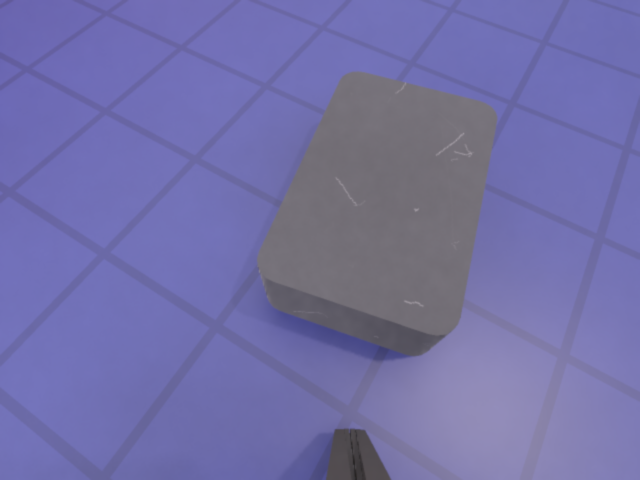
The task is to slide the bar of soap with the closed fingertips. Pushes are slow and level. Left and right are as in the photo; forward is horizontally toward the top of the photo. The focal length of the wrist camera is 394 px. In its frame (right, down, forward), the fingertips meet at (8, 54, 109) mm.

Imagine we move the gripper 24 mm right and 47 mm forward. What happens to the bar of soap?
It slides, and turns counterclockwise by about 15° (seen from above).
